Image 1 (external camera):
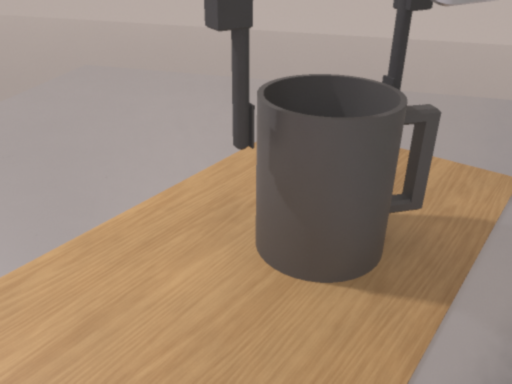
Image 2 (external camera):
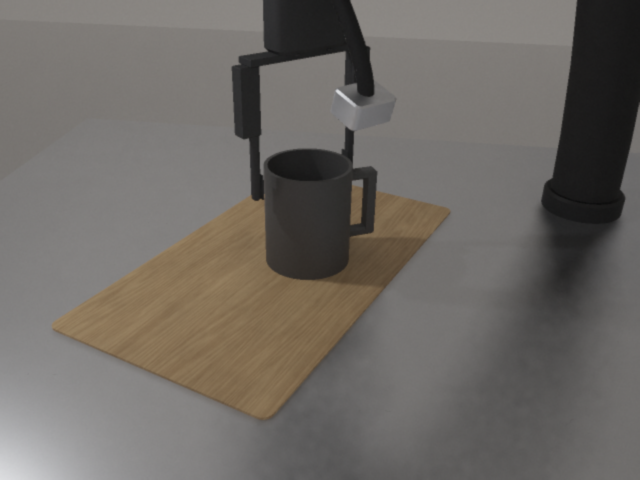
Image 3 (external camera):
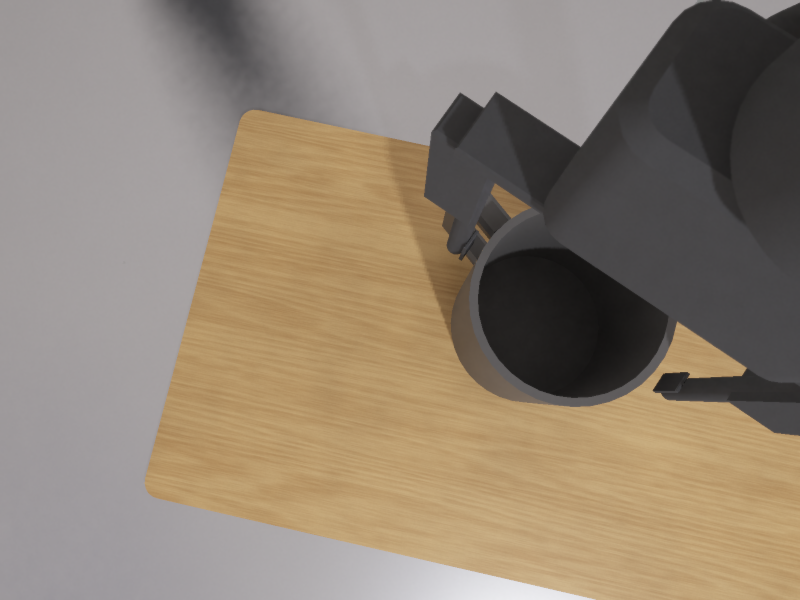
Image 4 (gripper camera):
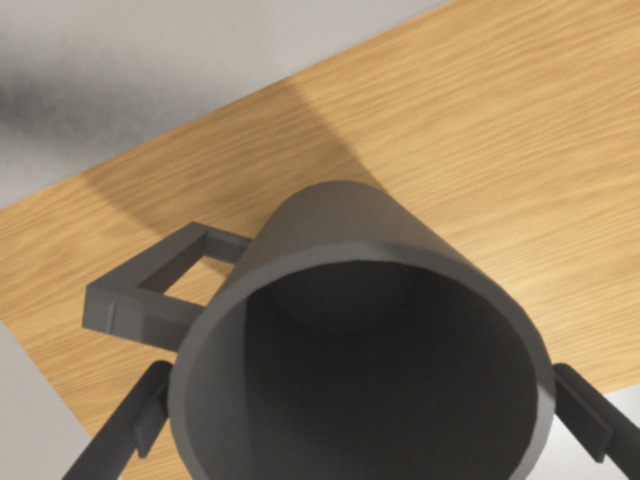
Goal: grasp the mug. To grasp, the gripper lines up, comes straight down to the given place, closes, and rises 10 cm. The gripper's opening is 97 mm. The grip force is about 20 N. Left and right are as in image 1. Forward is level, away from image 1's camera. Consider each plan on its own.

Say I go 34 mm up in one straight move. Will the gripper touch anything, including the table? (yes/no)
no

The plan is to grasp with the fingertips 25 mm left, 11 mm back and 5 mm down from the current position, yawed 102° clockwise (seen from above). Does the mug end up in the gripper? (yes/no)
no

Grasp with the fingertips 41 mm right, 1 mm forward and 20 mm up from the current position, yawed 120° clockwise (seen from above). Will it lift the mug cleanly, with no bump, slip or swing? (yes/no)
no
